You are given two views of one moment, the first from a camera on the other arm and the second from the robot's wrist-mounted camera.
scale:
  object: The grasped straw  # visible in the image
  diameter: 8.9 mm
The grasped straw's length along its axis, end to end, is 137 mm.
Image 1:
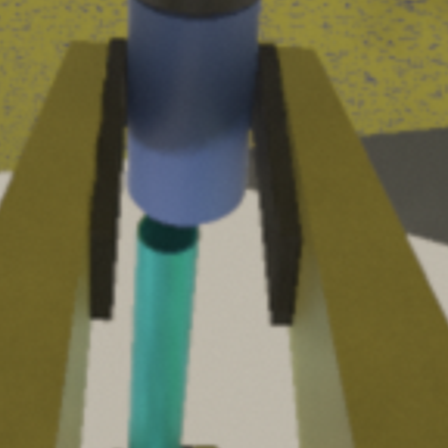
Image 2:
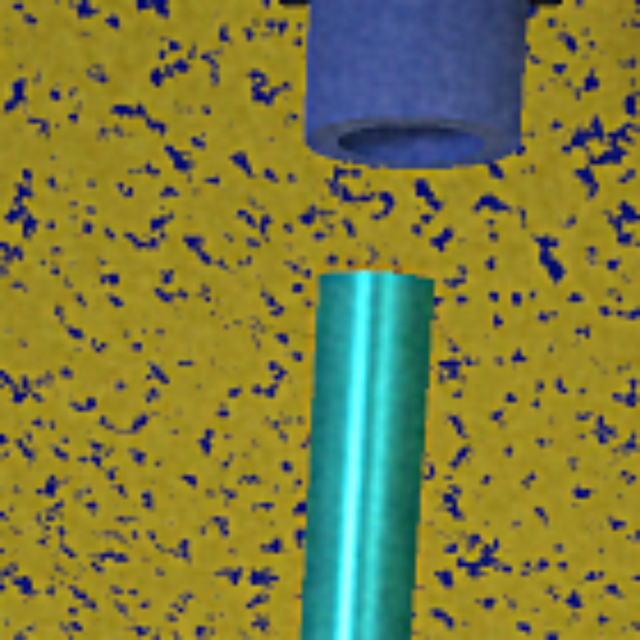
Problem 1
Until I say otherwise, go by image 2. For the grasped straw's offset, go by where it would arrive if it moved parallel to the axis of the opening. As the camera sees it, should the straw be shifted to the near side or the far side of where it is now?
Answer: the near side
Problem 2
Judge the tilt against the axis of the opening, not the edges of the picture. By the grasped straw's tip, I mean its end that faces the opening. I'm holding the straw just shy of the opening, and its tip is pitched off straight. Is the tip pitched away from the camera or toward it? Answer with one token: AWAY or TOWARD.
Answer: TOWARD
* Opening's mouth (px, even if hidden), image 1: (186, 184)
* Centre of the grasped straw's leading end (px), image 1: (168, 230)
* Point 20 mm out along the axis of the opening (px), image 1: (181, 291)
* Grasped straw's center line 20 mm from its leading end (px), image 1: (162, 326)
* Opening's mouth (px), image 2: (411, 144)
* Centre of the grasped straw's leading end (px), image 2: (376, 279)
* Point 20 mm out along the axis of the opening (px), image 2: (398, 425)
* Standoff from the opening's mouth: 9.3 mm
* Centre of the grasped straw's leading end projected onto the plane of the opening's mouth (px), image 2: (382, 146)
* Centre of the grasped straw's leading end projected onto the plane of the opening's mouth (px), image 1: (170, 179)
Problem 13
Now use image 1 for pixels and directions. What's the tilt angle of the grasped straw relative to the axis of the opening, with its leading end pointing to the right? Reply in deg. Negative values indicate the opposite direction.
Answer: 1
